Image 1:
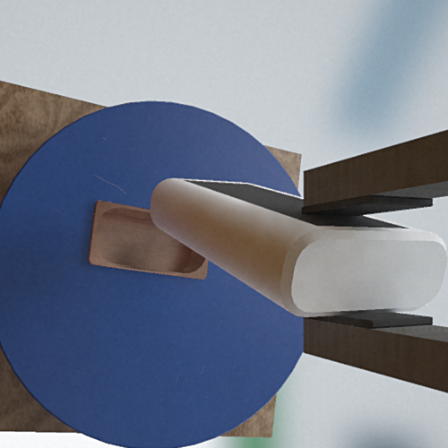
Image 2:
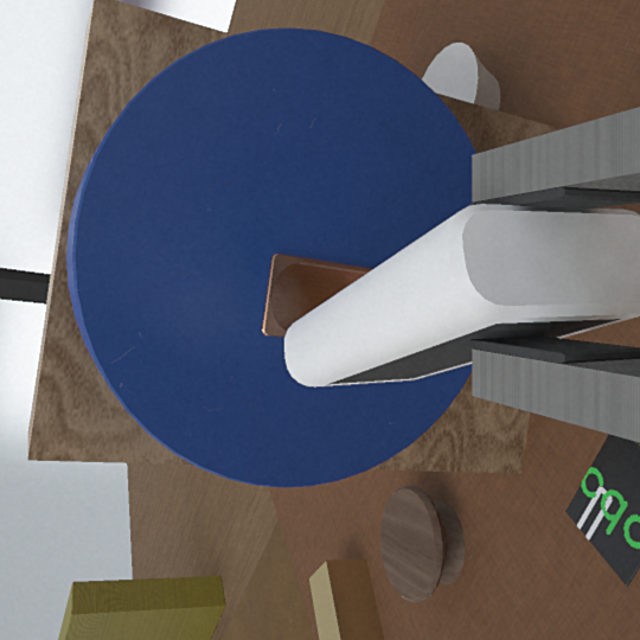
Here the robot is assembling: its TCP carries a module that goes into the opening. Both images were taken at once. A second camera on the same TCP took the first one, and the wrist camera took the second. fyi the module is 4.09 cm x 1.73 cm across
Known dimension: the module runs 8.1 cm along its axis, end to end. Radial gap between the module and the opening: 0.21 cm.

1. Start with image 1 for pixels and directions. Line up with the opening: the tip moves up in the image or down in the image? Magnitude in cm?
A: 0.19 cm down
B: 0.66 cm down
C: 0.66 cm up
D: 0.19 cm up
B

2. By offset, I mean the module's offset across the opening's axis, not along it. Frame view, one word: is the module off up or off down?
up

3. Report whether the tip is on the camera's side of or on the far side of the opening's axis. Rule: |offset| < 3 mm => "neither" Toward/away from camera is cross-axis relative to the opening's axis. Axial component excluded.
far side

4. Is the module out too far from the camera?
Yes

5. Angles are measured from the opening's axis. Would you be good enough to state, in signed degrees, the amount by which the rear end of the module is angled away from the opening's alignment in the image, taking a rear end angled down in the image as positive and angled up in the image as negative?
+17°

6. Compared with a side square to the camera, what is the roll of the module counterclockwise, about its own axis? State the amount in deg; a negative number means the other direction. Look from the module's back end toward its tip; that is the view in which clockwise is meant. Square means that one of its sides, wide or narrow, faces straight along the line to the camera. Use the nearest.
18

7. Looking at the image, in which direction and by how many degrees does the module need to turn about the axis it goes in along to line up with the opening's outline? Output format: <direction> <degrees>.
clockwise 8
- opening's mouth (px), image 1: (153, 241)
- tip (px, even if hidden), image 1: (207, 205)
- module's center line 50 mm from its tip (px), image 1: (288, 239)
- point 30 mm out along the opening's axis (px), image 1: (179, 234)
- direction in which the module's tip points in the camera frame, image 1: [-0.37, -0.28, 0.89]
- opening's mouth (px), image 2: (342, 303)
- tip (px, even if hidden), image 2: (358, 350)
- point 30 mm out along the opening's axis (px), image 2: (390, 311)
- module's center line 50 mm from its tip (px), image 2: (462, 305)
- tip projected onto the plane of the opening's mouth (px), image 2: (312, 337)
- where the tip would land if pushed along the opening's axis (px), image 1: (176, 216)
